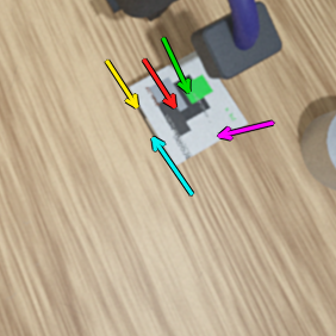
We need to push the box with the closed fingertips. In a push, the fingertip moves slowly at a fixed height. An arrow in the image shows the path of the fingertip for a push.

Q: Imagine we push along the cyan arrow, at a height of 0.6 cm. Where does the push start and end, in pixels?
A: From (191, 193) to (153, 139)

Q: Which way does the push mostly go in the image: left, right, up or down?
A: up

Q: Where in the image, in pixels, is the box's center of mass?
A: (185, 108)

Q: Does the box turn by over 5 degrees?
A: Yes.
